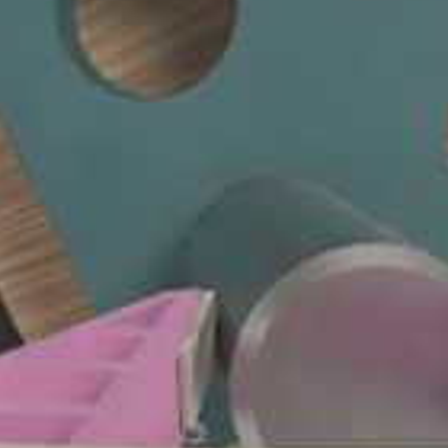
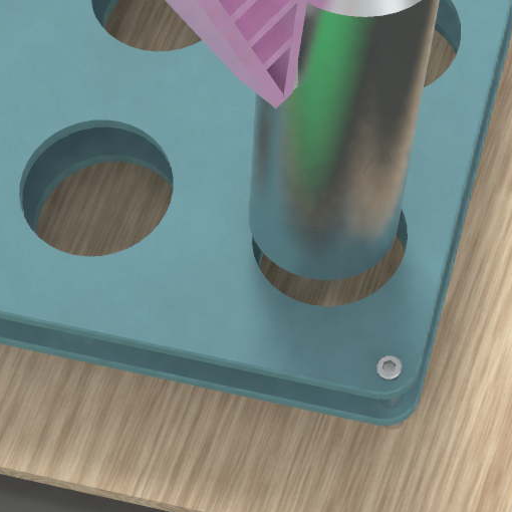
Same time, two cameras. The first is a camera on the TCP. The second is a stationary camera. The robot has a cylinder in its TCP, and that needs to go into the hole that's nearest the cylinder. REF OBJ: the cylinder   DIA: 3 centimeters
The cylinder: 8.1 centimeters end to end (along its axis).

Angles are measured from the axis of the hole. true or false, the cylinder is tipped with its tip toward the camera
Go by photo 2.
true
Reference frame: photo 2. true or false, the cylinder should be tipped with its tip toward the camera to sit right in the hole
false
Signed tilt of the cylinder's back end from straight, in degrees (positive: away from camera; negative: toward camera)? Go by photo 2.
+7°
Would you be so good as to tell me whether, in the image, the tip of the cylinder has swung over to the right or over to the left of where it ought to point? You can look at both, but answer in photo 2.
It has swung 8° over to the left.
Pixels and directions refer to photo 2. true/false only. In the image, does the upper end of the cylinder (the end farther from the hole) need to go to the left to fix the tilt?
true
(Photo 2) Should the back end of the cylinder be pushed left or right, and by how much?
Left, 8°
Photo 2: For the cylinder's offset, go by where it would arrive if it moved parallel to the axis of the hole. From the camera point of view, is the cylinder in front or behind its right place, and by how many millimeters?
Behind, 0.9 mm
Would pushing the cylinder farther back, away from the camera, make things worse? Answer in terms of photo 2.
Yes
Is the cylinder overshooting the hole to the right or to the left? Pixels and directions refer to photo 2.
left
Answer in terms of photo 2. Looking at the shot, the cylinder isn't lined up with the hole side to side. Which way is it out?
Left
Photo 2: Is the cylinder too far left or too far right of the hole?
left
